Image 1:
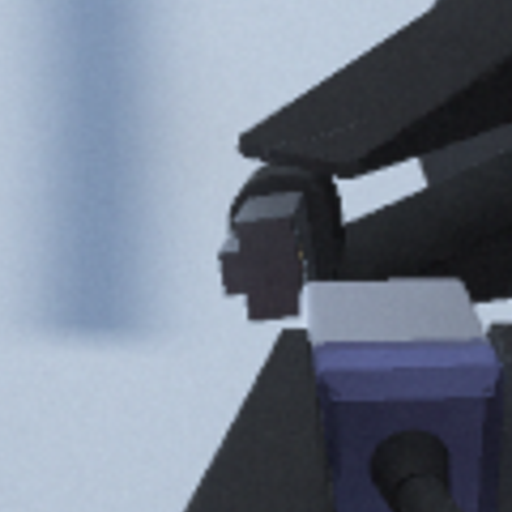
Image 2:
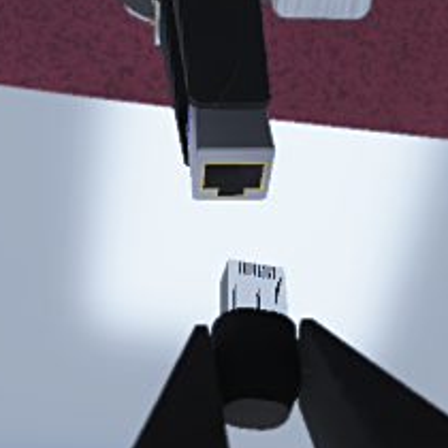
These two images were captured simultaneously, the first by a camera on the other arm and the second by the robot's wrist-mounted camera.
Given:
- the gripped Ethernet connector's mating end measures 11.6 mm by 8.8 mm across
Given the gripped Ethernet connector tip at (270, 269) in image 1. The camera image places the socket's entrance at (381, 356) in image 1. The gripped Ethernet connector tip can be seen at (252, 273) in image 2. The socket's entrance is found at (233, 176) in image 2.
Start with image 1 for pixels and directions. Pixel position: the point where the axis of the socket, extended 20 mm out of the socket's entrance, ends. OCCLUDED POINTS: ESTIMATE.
(363, 288)
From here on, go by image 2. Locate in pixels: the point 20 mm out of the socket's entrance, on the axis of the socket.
(243, 250)
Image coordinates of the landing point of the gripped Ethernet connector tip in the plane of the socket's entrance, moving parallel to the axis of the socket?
(242, 209)
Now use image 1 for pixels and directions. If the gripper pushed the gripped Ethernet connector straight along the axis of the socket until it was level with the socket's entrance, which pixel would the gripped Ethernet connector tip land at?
(275, 328)
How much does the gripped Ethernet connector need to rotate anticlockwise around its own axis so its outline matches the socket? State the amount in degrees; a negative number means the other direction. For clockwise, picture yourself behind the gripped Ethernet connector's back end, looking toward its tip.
9
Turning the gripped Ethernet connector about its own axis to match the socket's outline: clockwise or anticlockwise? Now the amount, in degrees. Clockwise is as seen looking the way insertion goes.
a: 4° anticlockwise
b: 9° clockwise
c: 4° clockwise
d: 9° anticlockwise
d
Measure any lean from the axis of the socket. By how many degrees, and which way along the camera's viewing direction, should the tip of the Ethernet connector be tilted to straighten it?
7° away from the camera
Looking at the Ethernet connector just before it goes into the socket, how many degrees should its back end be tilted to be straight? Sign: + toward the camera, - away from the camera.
+7°
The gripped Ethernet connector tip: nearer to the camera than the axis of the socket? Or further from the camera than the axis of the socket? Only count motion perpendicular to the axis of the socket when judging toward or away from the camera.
nearer
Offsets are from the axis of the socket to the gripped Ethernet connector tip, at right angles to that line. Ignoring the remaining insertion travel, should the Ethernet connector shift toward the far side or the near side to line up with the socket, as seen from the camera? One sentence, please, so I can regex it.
It should shift toward the far side.
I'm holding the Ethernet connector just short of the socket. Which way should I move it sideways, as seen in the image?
Right.
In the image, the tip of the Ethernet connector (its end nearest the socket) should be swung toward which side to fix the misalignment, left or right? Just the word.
right
